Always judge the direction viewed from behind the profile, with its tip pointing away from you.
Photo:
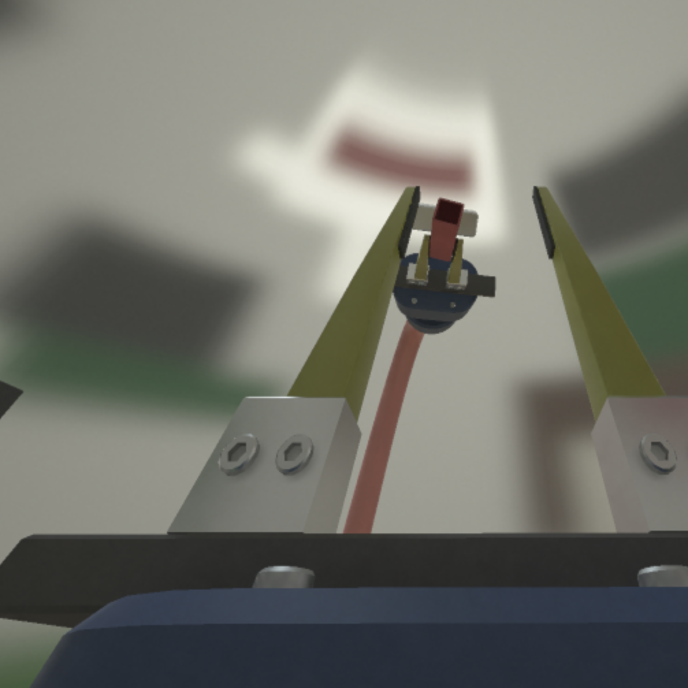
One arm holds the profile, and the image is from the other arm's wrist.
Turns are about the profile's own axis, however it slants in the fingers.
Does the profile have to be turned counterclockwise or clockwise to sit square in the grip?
clockwise
